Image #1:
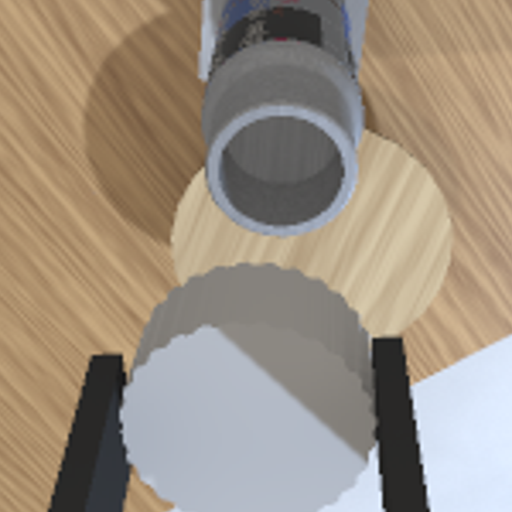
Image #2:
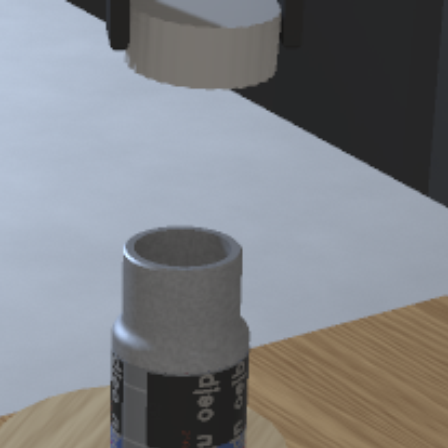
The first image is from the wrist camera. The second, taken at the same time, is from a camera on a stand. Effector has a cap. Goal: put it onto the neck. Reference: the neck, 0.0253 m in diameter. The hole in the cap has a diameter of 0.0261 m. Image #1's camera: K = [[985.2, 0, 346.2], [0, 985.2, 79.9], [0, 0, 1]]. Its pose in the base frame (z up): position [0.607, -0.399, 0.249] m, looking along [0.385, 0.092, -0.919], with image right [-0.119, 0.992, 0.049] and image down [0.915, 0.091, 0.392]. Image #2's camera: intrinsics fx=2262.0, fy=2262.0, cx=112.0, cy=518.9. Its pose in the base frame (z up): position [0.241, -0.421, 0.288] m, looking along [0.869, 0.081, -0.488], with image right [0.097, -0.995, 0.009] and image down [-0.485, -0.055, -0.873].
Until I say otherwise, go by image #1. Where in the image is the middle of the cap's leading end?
(256, 362)

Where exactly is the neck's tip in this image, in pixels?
(281, 172)

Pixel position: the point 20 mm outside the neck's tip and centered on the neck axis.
(279, 237)

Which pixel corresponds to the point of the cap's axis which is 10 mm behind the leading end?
(249, 414)

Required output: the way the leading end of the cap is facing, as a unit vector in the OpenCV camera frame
[0.00, -0.37, 0.93]

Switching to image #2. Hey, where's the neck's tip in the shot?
(182, 247)

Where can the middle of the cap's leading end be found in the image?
(200, 63)

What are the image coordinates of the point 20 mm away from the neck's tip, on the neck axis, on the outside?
(185, 157)

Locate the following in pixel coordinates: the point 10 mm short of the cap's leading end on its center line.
(203, 16)

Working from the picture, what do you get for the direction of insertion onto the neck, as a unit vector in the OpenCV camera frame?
[-0.01, 0.87, 0.49]

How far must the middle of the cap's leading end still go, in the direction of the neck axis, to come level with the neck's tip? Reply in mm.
37.3 mm

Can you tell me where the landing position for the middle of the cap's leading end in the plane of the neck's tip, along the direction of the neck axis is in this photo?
(195, 232)

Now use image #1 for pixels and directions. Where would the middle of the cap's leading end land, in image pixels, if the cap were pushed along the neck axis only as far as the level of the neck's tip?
(264, 217)

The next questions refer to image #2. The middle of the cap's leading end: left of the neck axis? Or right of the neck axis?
Right

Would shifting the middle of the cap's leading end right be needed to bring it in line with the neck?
No

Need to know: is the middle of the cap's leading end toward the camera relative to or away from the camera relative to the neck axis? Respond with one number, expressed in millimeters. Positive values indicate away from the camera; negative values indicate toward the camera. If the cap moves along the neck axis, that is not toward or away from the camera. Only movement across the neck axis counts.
8.7

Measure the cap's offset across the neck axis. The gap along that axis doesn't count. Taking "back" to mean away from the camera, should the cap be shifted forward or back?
forward

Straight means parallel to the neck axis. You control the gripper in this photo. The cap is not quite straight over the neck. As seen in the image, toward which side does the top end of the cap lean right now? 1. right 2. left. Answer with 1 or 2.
1

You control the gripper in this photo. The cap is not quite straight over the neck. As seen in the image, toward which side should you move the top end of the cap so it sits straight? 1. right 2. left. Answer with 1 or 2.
2

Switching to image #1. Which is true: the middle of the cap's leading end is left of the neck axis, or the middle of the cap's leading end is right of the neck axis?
Left

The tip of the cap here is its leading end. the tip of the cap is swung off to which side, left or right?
right

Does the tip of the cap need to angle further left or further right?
Further left

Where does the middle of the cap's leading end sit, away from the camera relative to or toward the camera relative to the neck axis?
Away

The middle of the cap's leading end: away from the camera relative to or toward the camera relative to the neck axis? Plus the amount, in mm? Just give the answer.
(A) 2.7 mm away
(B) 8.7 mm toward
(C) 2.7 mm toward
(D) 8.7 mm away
D

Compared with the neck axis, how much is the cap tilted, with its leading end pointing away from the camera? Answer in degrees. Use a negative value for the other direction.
1

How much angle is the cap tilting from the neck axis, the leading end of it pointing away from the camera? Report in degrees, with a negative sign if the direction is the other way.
1
